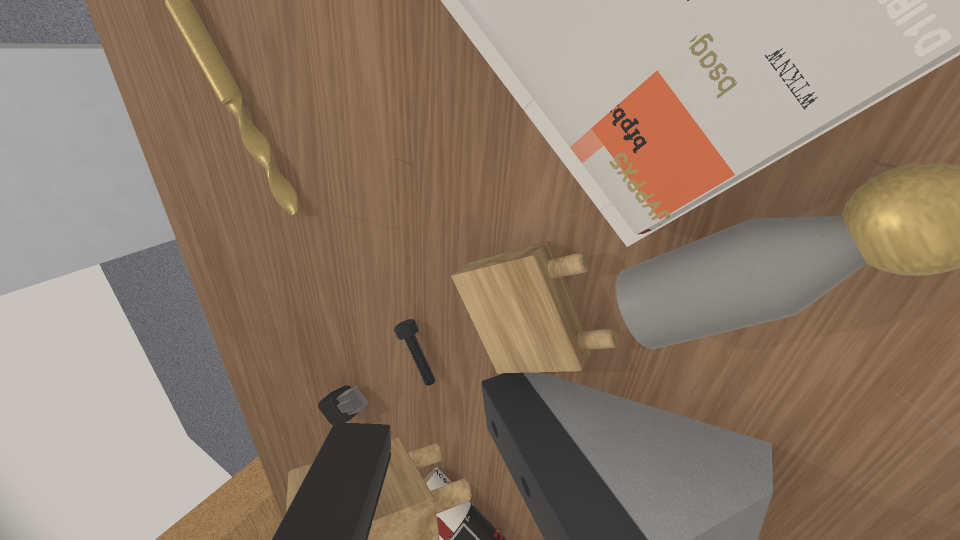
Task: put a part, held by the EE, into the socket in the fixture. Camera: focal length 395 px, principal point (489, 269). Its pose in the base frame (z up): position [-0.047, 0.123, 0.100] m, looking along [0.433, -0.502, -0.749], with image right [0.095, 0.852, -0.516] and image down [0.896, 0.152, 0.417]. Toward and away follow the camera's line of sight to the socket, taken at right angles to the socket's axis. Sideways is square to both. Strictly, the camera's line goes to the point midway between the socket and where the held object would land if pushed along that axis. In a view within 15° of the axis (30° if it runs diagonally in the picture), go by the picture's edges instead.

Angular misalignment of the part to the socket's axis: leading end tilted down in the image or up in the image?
down
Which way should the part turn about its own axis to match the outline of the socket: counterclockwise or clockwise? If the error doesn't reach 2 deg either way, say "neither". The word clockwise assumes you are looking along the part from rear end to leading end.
clockwise
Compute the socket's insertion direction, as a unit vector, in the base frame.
[0.00, 0.60, -0.80]
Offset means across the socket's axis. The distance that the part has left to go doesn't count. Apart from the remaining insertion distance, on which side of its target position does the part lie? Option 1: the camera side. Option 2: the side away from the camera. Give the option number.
1
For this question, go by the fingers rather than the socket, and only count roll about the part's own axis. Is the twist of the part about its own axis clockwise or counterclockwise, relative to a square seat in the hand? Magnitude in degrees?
counterclockwise, 21 deg
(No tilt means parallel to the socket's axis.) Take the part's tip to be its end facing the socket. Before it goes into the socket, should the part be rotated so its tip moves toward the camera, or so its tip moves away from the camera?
It should be rotated so its tip moves toward the camera.
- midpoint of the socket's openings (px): (508, 455)
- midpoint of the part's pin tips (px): (452, 468)
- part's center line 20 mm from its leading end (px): (385, 492)
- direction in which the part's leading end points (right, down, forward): [0.90, -0.12, 0.43]
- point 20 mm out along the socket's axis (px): (450, 479)
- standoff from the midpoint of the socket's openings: 18.7 mm
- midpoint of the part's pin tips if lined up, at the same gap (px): (453, 478)
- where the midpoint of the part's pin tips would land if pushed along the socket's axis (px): (510, 445)
